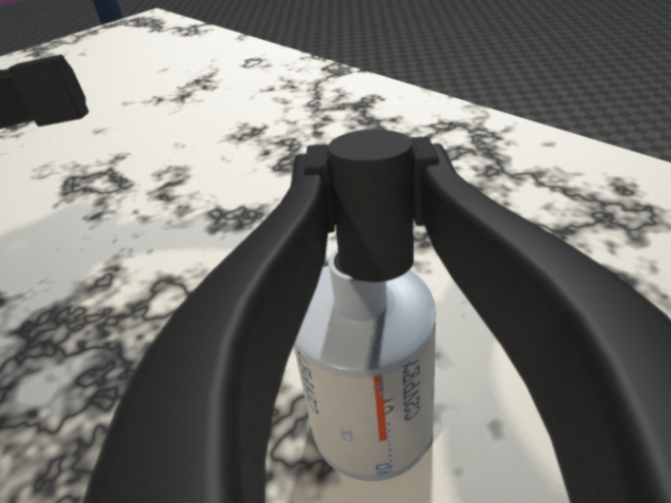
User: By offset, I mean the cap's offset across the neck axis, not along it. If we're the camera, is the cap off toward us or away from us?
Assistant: toward us

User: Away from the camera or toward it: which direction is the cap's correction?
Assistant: Away from the camera.

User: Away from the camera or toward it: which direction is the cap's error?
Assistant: Toward the camera.

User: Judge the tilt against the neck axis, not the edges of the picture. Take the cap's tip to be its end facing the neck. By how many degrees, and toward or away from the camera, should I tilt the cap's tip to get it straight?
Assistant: 8.9 degrees, away from the camera.

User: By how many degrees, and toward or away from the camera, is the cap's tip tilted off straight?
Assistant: 8.9 degrees, toward the camera.

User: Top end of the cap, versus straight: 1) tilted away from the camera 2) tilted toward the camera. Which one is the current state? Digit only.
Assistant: 1

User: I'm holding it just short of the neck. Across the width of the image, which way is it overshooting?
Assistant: To the right.

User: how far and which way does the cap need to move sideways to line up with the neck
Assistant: 5 mm left

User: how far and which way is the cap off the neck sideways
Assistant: 5 mm right
